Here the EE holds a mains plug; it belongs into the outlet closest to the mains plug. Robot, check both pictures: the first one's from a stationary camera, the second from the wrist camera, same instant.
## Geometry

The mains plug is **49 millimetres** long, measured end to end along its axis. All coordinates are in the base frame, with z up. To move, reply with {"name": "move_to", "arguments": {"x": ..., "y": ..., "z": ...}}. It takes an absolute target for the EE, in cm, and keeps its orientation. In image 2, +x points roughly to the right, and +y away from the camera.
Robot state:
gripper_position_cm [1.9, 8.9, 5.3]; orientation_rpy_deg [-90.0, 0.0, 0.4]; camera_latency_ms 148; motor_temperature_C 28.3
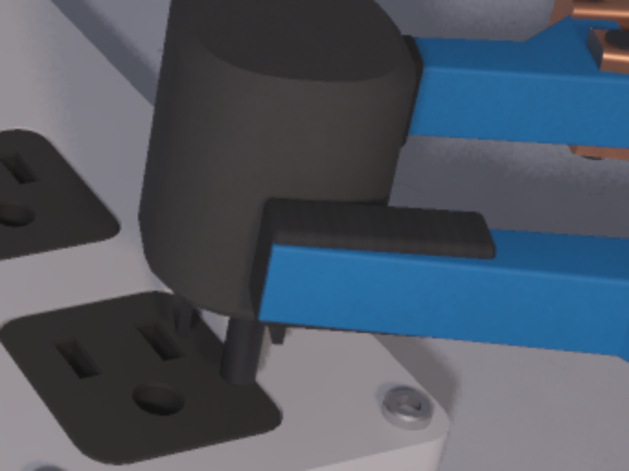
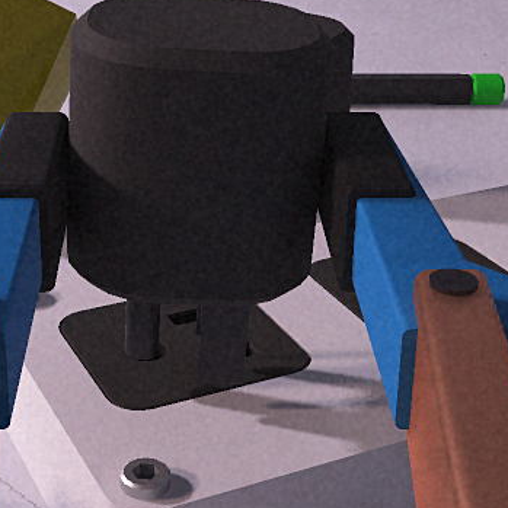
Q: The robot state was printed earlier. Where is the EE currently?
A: [1.9, 8.9, 5.3]
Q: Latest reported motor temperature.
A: 28.3 C
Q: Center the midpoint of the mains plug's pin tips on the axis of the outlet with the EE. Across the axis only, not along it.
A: {"name": "move_to", "arguments": {"x": 1.9, "y": 10.1, "z": 5.3}}
